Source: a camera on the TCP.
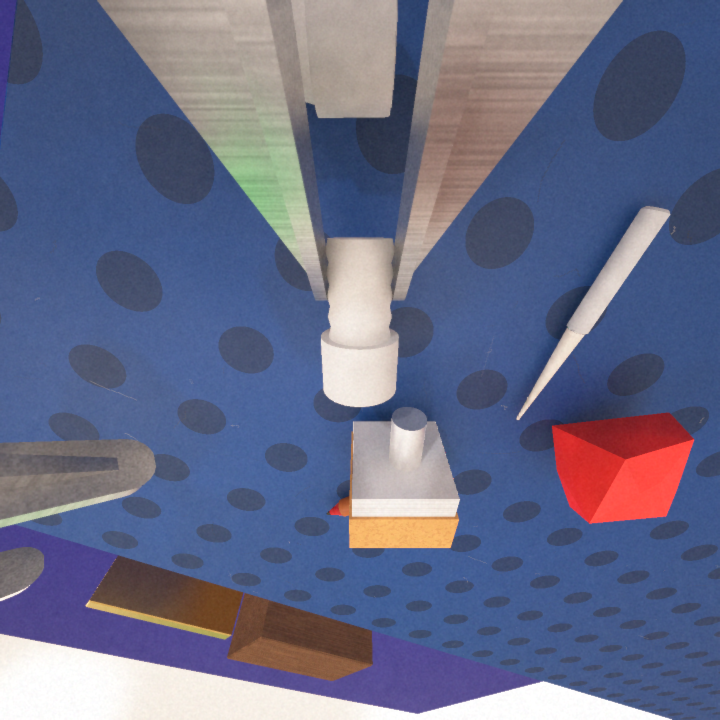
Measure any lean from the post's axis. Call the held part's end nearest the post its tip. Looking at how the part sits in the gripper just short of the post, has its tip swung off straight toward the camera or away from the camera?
Its tip has swung 7° toward the camera.
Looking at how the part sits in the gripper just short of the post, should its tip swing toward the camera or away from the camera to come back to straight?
Its tip should swing 7° away from the camera.
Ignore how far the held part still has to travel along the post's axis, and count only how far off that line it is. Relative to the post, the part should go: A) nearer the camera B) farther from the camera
B
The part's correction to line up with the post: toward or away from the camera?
Away
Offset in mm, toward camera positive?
8 mm
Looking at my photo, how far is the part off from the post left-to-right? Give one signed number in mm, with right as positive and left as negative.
-20 mm
